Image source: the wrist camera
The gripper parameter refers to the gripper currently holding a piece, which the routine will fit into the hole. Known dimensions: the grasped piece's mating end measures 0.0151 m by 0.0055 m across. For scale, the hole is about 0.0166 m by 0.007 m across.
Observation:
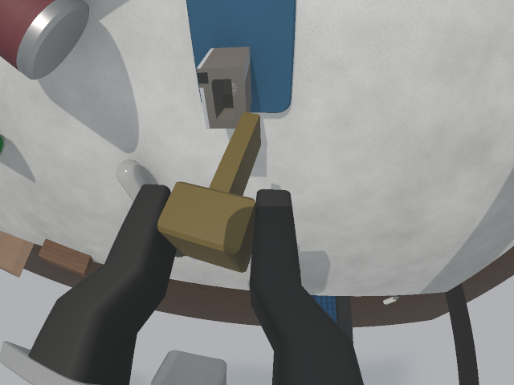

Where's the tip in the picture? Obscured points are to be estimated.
(253, 127)
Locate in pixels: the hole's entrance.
(223, 100)
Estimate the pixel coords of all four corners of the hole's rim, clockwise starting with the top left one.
(210, 79), (231, 79), (234, 119), (216, 119)
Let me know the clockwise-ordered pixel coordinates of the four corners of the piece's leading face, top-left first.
(246, 112), (258, 114), (259, 141), (249, 139)
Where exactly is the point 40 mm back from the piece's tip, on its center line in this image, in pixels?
(211, 234)
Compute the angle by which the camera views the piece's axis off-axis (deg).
48°
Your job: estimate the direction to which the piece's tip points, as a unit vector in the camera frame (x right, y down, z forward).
[0.27, -0.84, 0.47]
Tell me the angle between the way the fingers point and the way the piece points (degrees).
17°
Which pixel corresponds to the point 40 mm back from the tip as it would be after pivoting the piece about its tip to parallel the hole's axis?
(241, 226)
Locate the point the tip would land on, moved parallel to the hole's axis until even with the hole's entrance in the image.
(254, 115)
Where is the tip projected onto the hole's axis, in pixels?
(219, 111)
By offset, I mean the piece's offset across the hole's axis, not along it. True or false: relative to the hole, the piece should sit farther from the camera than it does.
False
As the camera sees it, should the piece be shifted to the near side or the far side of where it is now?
the near side
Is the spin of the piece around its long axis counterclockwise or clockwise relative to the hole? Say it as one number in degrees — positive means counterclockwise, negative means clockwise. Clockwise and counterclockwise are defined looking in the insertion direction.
-1
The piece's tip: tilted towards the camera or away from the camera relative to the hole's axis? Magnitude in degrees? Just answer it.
towards, 14°
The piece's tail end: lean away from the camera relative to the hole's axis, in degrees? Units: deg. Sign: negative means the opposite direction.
14
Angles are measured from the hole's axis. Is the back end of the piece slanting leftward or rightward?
It slants leftward.
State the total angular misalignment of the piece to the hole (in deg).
17°
